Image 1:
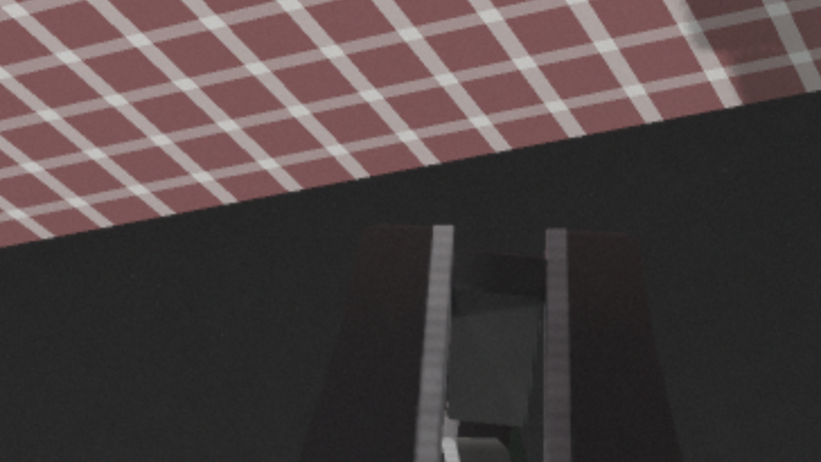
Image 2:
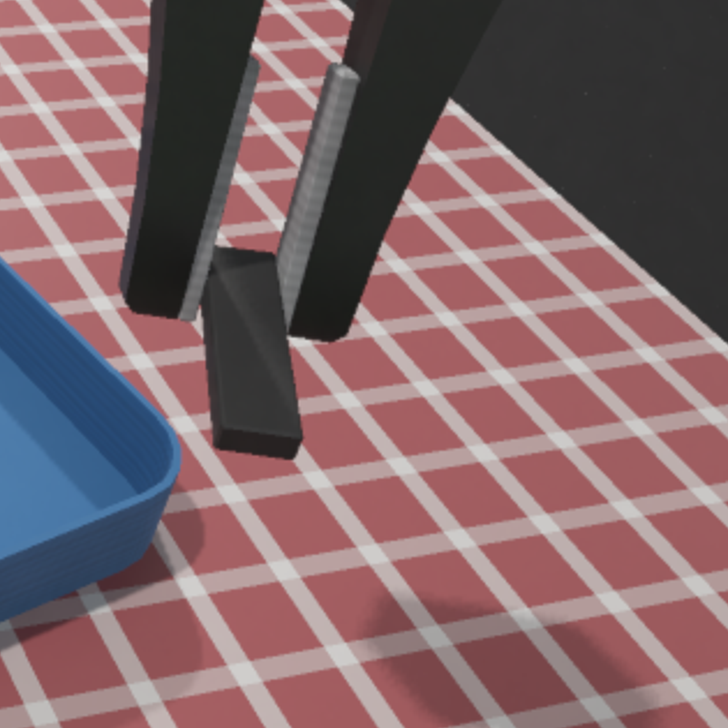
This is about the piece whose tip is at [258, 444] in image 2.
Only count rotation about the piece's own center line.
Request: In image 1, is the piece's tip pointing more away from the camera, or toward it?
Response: Away
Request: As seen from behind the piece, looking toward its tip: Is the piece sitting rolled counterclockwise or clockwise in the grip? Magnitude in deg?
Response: Clockwise, 3°
